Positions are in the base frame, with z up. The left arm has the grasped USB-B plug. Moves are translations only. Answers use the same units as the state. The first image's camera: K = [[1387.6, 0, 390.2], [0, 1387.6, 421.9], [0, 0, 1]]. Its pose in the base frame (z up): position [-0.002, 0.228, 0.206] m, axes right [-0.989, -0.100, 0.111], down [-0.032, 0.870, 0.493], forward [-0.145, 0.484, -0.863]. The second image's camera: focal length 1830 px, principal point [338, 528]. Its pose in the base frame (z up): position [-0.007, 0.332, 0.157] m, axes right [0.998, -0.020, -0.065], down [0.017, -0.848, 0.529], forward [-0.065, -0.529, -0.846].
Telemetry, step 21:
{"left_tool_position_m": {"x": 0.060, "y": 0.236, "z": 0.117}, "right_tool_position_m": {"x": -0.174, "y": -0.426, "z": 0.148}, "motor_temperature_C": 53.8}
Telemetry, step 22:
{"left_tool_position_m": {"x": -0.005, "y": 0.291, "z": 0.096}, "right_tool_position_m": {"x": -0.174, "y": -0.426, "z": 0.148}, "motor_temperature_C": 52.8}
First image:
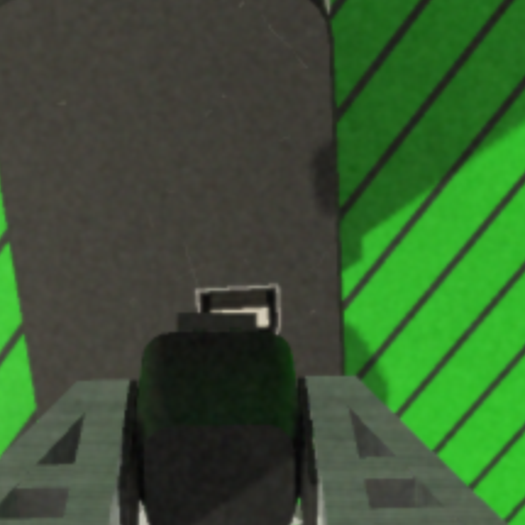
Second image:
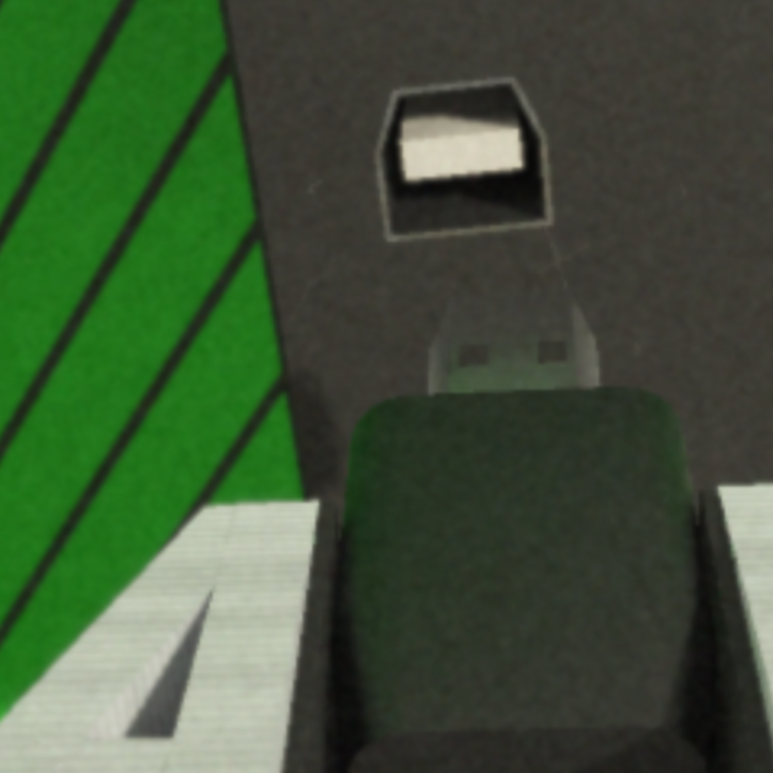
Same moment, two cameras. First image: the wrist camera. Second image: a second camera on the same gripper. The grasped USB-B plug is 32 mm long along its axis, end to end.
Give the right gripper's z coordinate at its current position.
0.148 m
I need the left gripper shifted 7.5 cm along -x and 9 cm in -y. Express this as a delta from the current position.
{"x": -0.075, "y": -0.090, "z": 0.000}
